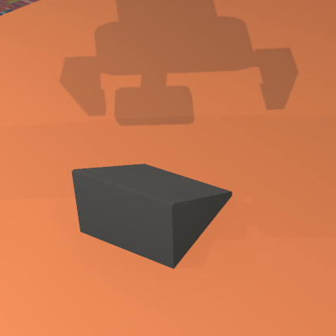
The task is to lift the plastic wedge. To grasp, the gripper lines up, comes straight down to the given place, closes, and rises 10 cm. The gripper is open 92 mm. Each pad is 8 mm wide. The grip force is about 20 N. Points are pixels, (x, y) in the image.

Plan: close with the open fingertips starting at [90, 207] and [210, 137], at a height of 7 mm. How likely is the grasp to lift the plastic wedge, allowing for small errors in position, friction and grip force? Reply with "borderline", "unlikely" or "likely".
unlikely
